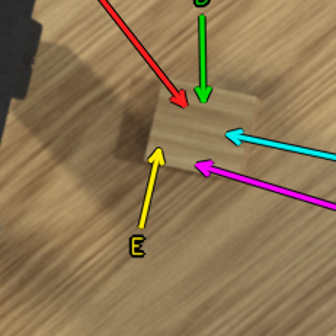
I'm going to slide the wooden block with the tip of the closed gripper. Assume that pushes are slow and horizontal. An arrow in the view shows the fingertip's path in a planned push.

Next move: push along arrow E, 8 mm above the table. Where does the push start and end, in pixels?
From [141, 226] to [158, 150]

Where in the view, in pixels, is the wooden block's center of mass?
[203, 130]

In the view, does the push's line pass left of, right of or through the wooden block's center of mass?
Left of it

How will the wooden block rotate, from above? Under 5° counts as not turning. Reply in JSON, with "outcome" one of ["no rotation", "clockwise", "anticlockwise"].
{"outcome": "clockwise"}
